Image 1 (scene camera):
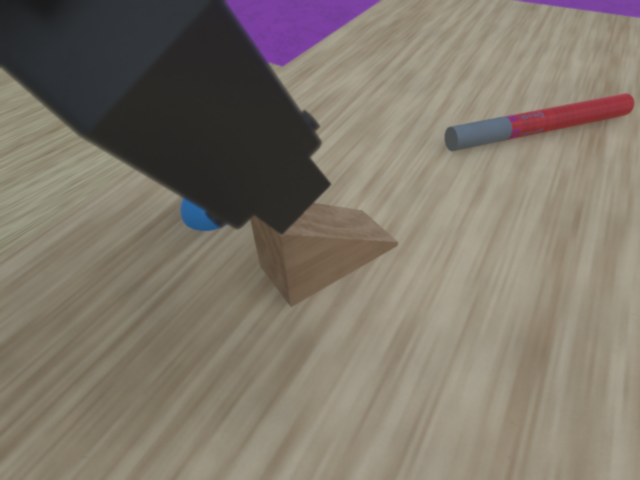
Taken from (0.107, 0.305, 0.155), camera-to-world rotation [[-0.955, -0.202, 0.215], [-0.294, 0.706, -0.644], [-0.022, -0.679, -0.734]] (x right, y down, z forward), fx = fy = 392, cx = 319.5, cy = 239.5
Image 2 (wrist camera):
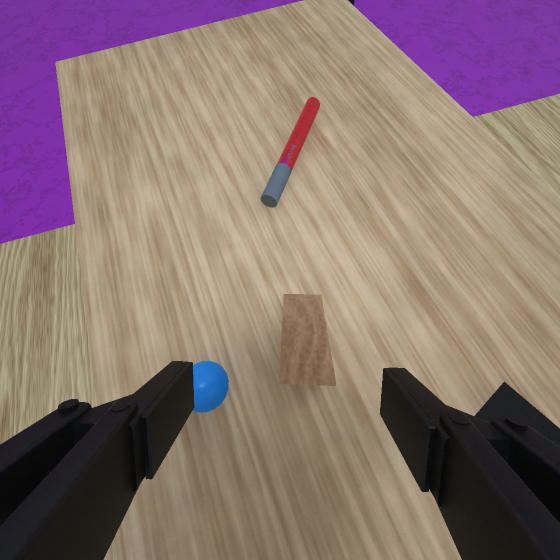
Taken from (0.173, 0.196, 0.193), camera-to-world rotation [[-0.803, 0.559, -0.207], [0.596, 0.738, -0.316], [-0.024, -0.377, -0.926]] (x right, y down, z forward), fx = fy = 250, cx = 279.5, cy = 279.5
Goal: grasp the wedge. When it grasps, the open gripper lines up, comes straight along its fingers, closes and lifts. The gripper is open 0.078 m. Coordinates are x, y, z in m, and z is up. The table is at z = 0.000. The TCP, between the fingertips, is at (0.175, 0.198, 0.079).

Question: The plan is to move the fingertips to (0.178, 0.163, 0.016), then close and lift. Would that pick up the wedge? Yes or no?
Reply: No

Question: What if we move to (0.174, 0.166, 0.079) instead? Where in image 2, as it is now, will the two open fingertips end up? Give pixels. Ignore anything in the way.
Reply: (161, 324) and (331, 329)

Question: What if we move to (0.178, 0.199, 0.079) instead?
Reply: (188, 391) and (377, 397)

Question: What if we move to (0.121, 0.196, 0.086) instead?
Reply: (292, 302) and (473, 306)

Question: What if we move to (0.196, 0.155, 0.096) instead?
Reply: (80, 325) and (276, 330)

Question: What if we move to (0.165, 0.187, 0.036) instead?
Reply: (223, 358) and (354, 362)

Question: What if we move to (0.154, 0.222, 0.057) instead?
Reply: (269, 398) and (432, 404)

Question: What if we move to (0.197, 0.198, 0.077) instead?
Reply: (148, 419) and (339, 426)
